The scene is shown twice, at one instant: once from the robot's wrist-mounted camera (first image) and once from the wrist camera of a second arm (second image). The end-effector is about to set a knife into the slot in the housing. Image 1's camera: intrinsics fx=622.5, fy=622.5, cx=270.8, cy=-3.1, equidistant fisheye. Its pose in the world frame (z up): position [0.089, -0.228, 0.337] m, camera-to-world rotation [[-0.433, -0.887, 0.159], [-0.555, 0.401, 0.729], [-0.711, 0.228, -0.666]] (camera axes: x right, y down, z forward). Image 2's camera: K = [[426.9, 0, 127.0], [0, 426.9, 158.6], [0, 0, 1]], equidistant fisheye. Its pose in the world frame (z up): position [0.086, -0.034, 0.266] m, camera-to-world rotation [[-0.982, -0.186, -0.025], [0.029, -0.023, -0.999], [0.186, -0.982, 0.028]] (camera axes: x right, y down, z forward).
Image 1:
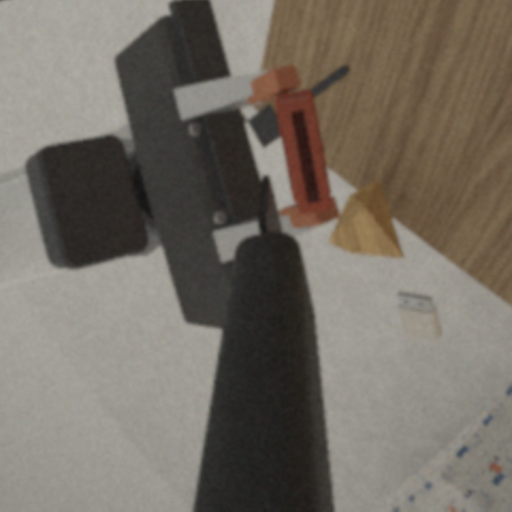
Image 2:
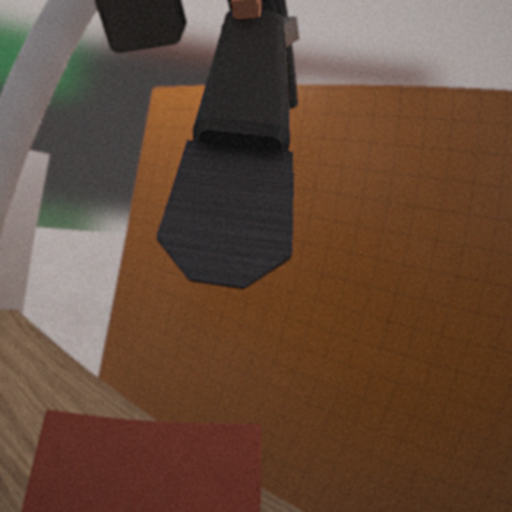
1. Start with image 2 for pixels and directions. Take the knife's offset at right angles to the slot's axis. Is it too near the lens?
Yes
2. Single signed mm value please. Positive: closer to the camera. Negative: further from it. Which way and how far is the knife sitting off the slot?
9.8
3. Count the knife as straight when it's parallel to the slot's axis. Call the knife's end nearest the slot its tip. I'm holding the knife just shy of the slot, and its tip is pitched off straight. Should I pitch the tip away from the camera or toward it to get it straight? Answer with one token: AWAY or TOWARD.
TOWARD
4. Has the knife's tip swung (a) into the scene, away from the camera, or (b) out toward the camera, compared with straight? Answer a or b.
a
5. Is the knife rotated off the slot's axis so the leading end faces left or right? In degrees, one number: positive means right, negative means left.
-9
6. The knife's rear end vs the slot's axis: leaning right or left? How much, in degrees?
9 degrees right
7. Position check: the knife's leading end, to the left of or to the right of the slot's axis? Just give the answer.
Right
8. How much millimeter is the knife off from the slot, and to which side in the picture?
8.7 mm to the right
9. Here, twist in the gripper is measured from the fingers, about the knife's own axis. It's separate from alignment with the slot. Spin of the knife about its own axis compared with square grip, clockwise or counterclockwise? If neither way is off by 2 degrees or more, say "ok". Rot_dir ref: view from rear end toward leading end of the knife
Counterclockwise
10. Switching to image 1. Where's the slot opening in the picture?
(305, 157)
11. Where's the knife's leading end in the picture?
(276, 210)
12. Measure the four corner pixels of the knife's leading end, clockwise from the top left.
(271, 193), (274, 193), (281, 227), (278, 227)
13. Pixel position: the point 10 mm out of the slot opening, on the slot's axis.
(307, 161)
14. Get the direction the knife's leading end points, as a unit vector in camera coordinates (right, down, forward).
[0.01, -0.04, 1.00]
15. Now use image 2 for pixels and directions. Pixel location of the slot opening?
(152, 428)
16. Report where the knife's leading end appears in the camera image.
(216, 284)
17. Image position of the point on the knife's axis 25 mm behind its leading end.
(234, 184)
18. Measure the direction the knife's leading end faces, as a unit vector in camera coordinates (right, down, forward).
[-0.29, 0.62, -0.73]
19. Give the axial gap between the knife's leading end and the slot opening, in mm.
22.3
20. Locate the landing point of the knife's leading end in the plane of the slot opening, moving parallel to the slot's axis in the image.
(214, 412)
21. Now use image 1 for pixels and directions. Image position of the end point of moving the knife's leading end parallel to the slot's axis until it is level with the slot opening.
(277, 194)
